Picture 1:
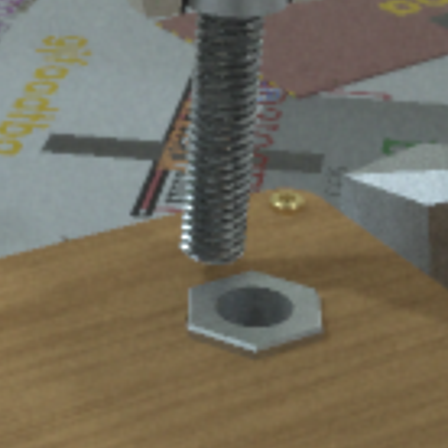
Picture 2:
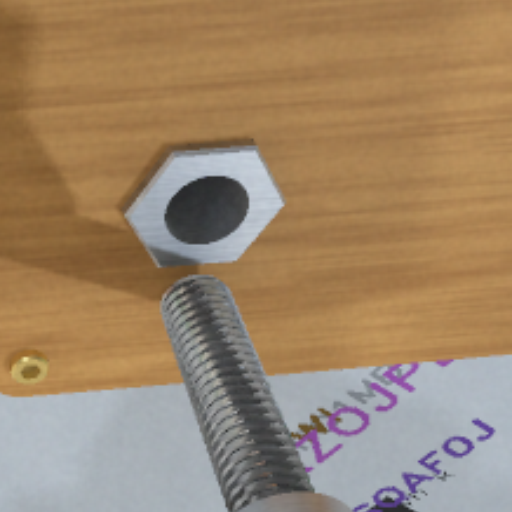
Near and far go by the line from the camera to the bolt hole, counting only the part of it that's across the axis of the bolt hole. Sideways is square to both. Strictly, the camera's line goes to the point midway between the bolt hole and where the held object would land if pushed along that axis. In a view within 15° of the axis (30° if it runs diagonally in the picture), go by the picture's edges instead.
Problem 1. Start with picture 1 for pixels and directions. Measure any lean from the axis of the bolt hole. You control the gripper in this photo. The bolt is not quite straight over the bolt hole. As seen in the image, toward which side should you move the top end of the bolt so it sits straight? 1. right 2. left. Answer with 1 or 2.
2
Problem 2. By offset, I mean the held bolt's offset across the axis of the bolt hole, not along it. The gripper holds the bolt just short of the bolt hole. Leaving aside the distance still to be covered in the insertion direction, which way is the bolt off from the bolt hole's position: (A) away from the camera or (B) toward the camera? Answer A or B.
A
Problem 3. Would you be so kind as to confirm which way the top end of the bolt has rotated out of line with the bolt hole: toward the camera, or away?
Away
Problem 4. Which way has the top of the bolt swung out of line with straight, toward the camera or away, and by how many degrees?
Away from the camera, 2°
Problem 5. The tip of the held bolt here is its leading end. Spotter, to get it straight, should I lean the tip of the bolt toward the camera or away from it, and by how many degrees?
Away from the camera, 2°
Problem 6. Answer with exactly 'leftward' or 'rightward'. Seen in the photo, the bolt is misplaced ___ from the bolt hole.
leftward
